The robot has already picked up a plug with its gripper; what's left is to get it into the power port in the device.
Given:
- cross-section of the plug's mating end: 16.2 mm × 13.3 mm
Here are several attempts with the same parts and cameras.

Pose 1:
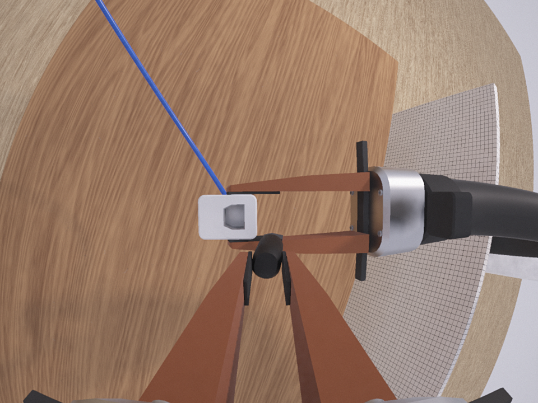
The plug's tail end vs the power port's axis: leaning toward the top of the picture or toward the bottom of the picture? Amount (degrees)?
3° down
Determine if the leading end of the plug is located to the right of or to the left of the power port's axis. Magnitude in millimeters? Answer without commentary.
26.7 mm right
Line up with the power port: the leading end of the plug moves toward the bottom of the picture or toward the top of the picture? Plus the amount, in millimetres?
19.3 mm up
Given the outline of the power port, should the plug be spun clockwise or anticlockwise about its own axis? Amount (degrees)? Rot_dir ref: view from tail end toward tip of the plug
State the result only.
12° anticlockwise
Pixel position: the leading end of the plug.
(271, 243)
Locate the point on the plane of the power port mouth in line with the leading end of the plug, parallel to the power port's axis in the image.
(271, 243)
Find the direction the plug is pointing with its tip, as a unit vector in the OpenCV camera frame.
[0.07, -0.08, 0.99]
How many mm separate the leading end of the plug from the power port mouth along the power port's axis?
Can't tell exactly when looking along the axis: roughly 0 to 11 mm. A look from the side would help.

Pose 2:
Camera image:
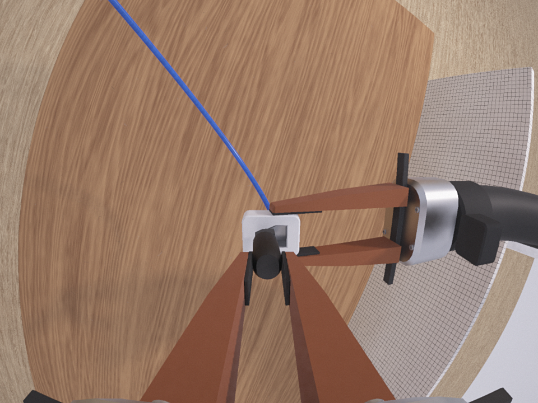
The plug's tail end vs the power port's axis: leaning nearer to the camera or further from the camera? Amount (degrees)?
4° nearer
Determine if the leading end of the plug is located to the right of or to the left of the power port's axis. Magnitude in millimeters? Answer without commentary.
9.6 mm left
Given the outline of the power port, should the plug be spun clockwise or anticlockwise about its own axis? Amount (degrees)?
0°
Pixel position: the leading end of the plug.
(264, 239)
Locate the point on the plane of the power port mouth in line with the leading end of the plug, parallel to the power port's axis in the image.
(264, 236)
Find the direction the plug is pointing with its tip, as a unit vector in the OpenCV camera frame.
[-0.05, -0.17, 0.99]
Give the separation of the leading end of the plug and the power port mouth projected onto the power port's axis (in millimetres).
5.7

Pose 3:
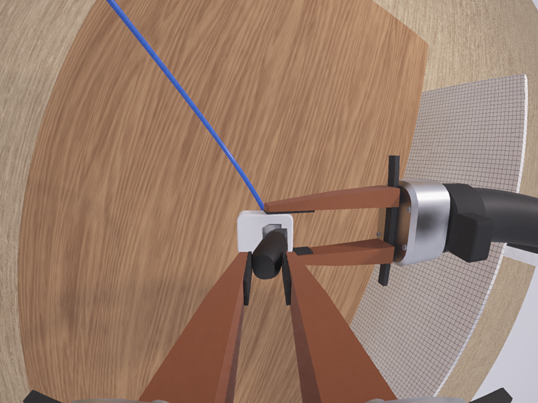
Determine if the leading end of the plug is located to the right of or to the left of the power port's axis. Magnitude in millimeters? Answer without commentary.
4.9 mm right
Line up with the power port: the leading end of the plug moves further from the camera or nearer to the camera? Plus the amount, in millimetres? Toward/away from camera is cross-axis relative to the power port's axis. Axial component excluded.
0.5 mm further
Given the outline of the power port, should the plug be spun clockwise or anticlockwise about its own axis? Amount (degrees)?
3° clockwise
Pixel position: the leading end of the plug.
(278, 239)
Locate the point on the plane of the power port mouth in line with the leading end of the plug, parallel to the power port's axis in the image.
(277, 234)
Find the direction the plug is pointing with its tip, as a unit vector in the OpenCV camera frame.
[0.20, -0.17, 0.96]
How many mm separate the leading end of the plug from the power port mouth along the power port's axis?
Can't tell exactly from this far: roughly 1 to 23 mm. A closer look would settle it.

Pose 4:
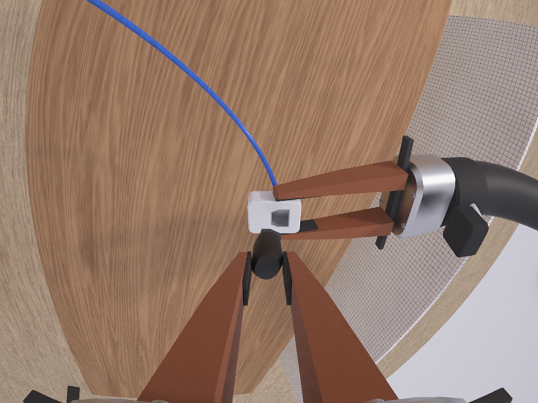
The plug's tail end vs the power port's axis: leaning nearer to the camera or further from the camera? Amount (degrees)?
24° nearer
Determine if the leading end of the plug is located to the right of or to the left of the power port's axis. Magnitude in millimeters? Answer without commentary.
10.3 mm left
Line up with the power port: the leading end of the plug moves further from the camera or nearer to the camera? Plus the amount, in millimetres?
3.6 mm further
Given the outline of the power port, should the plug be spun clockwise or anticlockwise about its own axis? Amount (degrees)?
25° anticlockwise
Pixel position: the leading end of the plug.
(266, 239)
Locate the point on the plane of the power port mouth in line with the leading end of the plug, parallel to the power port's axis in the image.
(267, 215)
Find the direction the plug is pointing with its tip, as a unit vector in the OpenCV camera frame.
[0.00, -0.18, 0.98]
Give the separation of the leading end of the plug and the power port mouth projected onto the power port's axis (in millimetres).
28.8

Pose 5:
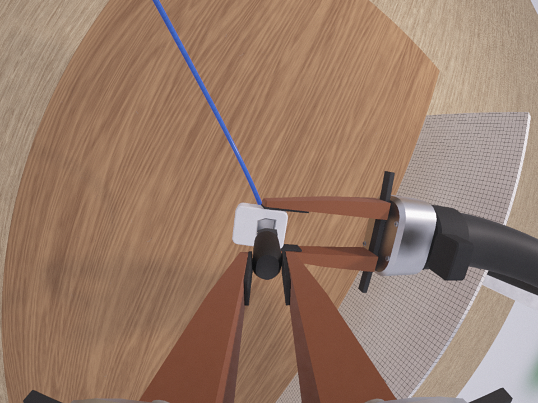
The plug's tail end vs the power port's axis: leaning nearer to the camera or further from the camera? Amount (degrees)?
0°
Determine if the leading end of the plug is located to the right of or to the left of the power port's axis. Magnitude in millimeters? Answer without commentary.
0.0 mm
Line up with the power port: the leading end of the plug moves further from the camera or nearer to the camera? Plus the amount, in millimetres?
0.1 mm further
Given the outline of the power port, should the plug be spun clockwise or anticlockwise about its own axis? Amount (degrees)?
0°
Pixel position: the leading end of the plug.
(265, 238)
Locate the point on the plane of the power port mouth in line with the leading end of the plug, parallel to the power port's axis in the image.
(265, 229)
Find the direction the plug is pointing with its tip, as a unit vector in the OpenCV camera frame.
[-0.02, -0.18, 0.98]
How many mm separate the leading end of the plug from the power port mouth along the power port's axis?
Can't tell exactly from this far: roughly 14 to 37 mm. A closer look would settle it.

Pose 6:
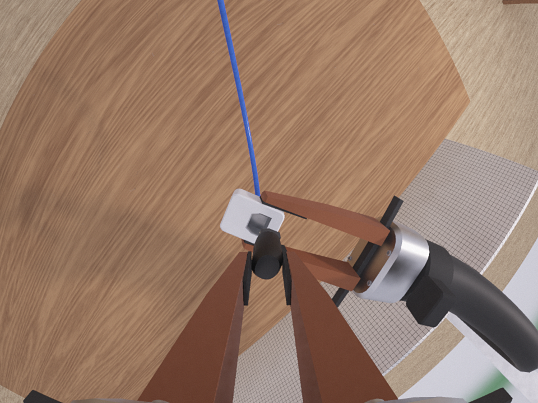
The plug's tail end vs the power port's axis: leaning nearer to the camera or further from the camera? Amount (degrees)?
7° nearer
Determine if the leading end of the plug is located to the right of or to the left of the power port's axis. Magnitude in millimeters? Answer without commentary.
7.2 mm right
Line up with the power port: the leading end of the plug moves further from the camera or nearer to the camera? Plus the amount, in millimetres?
5.9 mm nearer
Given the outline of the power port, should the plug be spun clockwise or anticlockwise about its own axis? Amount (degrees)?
2° clockwise
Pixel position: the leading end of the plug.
(266, 239)
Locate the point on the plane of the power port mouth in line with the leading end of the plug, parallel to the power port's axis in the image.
(266, 232)
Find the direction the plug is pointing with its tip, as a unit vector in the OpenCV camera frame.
[0.00, -0.18, 0.98]
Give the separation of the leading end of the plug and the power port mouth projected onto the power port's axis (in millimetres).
12.3

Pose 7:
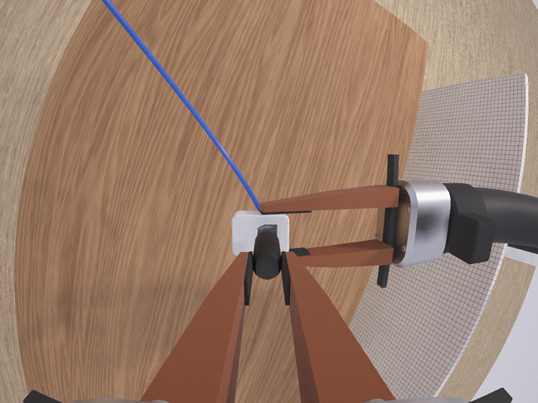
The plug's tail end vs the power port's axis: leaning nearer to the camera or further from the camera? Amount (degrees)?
0°
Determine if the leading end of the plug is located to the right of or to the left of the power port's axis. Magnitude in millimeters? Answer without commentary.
0.0 mm
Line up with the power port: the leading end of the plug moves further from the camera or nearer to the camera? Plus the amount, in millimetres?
0.0 mm
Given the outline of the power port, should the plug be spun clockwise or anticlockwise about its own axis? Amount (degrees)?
0°
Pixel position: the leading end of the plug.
(266, 239)
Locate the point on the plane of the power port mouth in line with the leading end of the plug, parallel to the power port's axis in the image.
(266, 236)
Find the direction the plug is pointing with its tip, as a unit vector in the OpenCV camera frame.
[0.00, -0.18, 0.98]
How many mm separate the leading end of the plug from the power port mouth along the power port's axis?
Can't tell exactly from this far: roughly 0 to 17 mm. A closer look would settle it.
